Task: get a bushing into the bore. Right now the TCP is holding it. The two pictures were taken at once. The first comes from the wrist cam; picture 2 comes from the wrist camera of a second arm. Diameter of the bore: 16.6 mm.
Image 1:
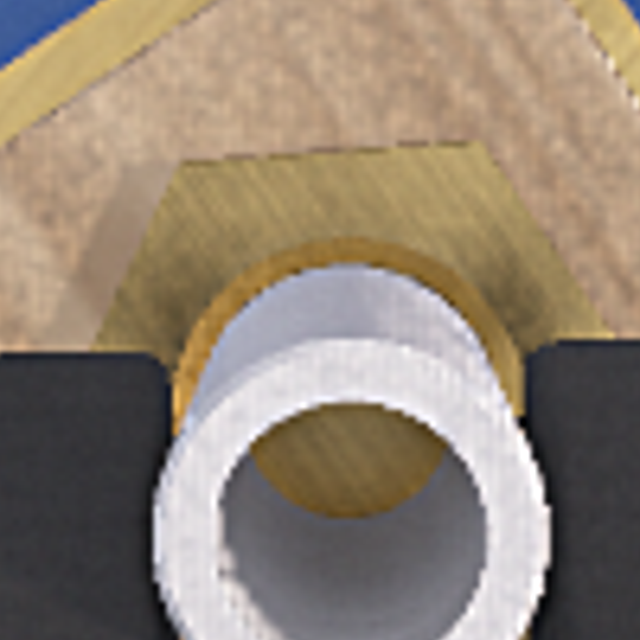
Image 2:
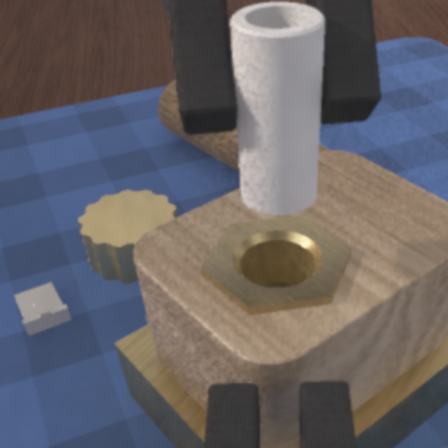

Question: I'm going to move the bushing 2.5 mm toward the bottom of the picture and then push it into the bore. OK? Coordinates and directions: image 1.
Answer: Yes. It's already straight, so go ahead.
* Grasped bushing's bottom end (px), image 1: [347, 415]
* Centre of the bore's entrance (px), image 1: [349, 414]
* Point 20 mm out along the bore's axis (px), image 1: [351, 474]
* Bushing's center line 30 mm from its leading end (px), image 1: [350, 531]
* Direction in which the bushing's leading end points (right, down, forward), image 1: [0.01, -0.03, 1.00]
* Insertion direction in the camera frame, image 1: [0.01, -0.03, 1.00]
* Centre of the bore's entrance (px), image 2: [277, 257]
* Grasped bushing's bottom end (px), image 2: [278, 193]
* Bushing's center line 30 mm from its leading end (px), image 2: [277, 25]
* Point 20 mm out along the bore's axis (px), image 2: [276, 175]
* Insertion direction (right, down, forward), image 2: [0.01, 0.69, 0.72]
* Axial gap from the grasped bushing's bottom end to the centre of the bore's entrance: 17.7 mm
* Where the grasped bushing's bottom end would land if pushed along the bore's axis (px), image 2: [279, 264]
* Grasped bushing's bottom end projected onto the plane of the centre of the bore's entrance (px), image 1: [346, 369]
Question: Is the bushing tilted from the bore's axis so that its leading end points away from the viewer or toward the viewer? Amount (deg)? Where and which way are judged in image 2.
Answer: 0.0°
